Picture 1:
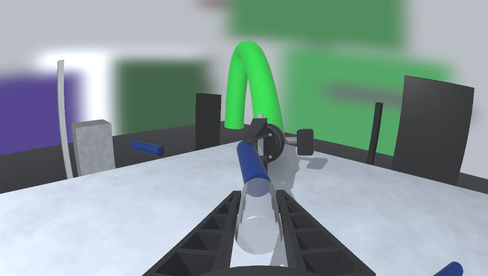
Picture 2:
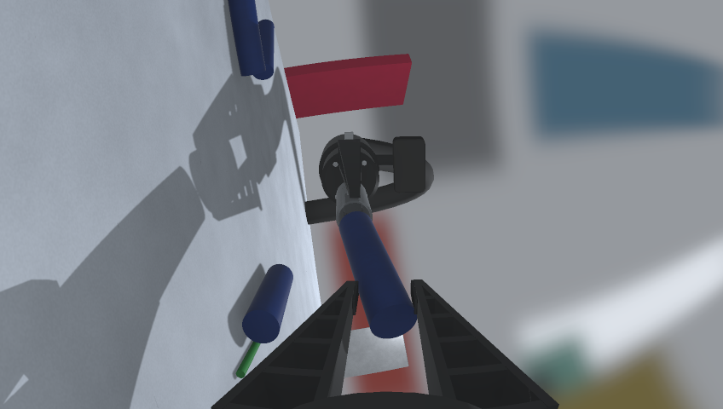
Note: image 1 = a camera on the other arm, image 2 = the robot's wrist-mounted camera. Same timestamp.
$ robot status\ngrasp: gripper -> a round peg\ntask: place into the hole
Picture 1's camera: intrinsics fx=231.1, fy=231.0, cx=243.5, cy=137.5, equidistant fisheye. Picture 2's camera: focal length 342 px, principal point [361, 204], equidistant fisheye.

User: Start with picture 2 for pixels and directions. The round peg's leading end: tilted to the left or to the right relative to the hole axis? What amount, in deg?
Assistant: 7° left
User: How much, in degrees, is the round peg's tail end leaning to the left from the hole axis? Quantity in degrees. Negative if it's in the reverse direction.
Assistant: -7
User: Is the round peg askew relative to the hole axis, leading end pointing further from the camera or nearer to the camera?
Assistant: nearer
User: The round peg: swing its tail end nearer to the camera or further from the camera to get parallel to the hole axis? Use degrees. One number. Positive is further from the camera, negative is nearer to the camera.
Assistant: -10
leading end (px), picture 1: [258, 185]
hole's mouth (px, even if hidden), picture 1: [258, 193]
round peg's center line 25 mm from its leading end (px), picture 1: [253, 172]
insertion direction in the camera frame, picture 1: [-0.05, 0.17, -0.98]
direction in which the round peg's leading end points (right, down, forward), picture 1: [0.11, 0.31, -0.95]
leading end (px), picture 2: [355, 226]
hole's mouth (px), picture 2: [354, 218]
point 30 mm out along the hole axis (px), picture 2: [356, 234]
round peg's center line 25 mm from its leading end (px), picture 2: [363, 247]
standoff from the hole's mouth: 15 mm
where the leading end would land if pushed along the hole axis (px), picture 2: [354, 218]
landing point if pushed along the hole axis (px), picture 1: [258, 193]
